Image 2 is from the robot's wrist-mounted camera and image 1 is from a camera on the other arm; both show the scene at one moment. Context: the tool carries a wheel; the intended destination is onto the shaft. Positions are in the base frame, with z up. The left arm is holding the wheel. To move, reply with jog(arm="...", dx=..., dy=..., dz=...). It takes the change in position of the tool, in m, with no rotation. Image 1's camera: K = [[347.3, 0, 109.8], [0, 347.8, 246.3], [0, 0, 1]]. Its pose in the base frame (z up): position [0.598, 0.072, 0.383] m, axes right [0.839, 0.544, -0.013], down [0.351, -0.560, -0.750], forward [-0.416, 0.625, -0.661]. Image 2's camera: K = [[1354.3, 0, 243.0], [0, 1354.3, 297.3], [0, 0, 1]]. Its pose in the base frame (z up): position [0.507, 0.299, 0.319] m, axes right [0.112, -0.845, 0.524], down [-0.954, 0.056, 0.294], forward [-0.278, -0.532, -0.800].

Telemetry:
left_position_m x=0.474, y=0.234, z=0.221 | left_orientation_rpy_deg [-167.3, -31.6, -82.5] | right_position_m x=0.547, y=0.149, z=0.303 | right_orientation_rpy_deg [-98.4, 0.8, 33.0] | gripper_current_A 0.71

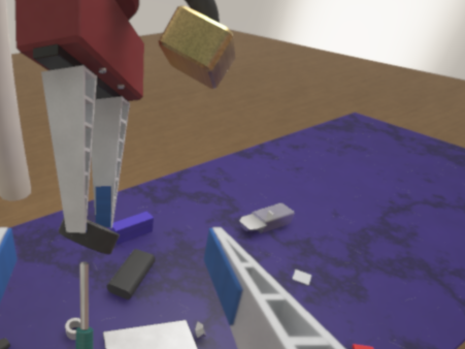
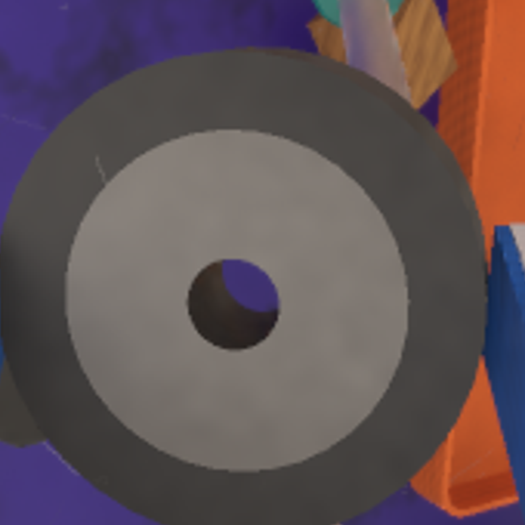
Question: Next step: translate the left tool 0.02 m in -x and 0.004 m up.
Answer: jog(arm="left", dx=-0.020, dy=0.000, dz=0.004)
